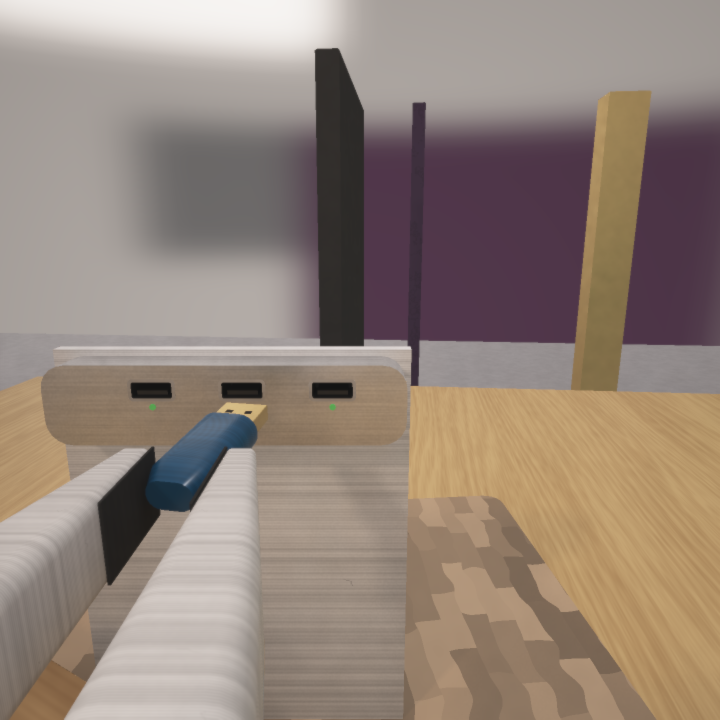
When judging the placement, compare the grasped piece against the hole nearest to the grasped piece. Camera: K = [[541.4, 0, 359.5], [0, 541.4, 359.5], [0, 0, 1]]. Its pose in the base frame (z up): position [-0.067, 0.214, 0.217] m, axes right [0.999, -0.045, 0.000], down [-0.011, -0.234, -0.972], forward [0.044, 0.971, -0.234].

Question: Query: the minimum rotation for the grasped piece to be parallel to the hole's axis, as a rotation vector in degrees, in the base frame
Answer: [-5, 0, 10]

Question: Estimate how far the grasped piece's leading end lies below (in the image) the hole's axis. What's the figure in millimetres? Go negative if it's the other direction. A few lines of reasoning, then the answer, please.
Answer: Tip at (247,410), hole at (241,390)
Gap along the axis ≈ 19.8 mm
Pushed straight in, it lands at (260,390)
Its miss has a component of 0.2 px toward the top of the picture
Scale that way ≈ 3.07 px/mm
Offset = 0.2 / 3.07 = 0.1 mm
=> -0.1

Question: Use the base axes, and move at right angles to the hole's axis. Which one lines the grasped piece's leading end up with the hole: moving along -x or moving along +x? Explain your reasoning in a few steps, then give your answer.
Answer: Move right ≈ -5.7 mm, along [1.00, -0.04, 0.00]
Move toward the bottom of the picture ≈ 0.0 mm, along [0.00, 0.00, -1.00]
x: -5.7 × 1.0 + 0.0 × 0.0 = -5.7 mm
=> -x

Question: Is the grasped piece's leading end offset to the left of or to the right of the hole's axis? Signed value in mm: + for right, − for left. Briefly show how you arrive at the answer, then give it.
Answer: Tip at (247,410), hole at (241,390)
Gap along the axis ≈ 19.8 mm
Pushed straight in, it lands at (260,390)
Its miss has a component of 18.3 px right
Scale that way ≈ 3.2 px/mm
Offset = 18.3 / 3.2 = 5.7 mm
=> 5.7

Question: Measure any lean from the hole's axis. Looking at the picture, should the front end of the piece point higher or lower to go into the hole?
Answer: lower

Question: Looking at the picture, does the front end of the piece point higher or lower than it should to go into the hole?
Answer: higher

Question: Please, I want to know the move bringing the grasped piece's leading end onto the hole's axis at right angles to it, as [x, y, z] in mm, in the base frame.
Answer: [-5.7, 0.3, 0.0]

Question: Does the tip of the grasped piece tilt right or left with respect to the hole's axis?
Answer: right

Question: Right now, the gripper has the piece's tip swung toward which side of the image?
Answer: Right
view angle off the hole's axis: 21 degrees
